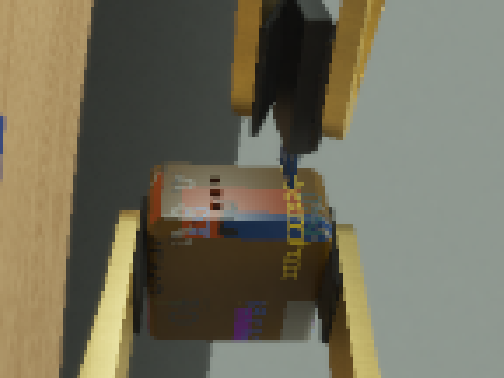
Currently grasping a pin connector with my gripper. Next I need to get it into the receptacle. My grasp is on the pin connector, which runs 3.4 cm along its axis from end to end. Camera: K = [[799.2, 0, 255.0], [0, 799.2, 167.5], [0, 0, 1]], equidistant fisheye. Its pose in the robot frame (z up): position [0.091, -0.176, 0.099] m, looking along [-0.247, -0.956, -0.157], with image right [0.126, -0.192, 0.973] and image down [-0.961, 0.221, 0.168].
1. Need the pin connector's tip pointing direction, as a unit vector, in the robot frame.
[-0.91, -0.41, -0.05]

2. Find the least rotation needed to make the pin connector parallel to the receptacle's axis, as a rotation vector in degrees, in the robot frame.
[0, 0, 0]

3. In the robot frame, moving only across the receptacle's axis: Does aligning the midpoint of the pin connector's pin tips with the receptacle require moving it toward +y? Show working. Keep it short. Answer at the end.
Move to the right ≈ -12.1 mm, along [0.02, -0.17, 0.99]
Move away from the viewer ≈ -5.1 mm, along [0.41, -0.90, -0.16]
y: -12.1 × -0.17 + -5.1 × -0.9 = 6.6 mm
Answer: yes

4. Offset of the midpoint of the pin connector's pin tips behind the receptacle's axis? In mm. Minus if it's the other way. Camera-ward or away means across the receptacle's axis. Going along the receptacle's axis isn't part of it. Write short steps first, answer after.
Tip at (286, 174), receptacle at (215, 193)
Gap along the axis ≈ 1.8 mm
Pushed straight in, it lands at (285, 182)
Its miss has a component of 18.3 px away from the viewer
Scale that way ≈ 3.6 px/mm
Offset = 18.3 / 3.6 = 5.1 mm
Answer: 5.1

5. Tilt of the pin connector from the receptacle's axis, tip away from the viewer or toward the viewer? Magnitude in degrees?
0°

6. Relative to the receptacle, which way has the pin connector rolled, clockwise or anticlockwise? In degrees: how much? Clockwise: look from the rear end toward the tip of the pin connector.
Can't tell exactly from this view: probably between 4° anticlockwise and 32° anticlockwise. I'd look again from closer, or from another side.

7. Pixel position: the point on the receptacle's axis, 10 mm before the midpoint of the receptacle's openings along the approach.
(219, 147)

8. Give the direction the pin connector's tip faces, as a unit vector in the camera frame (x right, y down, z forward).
[-0.09, 0.78, 0.62]
